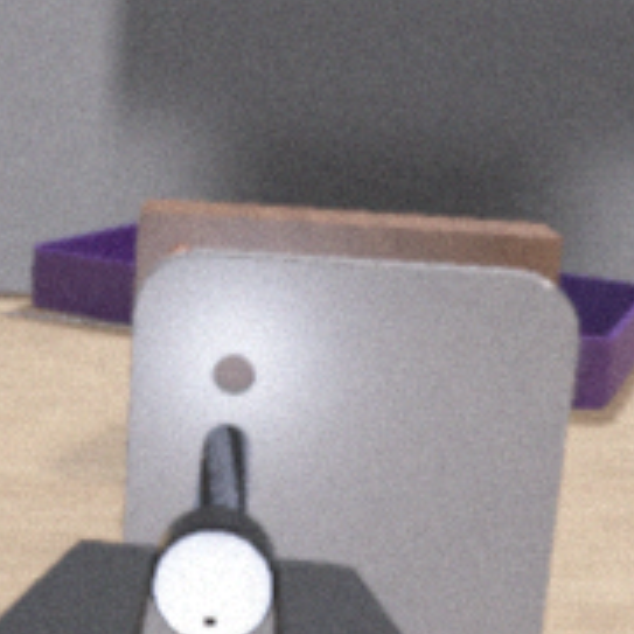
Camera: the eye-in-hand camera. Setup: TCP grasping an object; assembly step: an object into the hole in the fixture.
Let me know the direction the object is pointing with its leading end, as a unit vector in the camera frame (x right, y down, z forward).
[0.04, -0.17, 0.98]
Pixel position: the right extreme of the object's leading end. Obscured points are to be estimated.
(250,448)
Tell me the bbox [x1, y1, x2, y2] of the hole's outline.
[211, 353, 255, 395]
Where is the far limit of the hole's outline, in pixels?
(231,395)
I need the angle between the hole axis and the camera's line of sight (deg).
16
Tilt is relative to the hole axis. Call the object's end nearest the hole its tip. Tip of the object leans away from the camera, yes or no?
Yes
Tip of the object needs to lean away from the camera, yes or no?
No
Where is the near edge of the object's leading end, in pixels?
(229,423)
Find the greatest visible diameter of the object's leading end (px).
48
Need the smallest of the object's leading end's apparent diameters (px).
45
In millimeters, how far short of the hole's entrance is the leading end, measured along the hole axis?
37 mm
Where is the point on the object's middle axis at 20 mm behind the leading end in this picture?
(221,504)
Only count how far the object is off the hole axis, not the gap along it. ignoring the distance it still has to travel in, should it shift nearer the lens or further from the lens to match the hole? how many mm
further from the lens, 2 mm
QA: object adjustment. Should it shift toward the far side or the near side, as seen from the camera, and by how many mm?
Far side, 2 mm
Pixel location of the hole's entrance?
(233,374)
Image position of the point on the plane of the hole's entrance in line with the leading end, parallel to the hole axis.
(234,364)
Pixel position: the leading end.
(227,445)
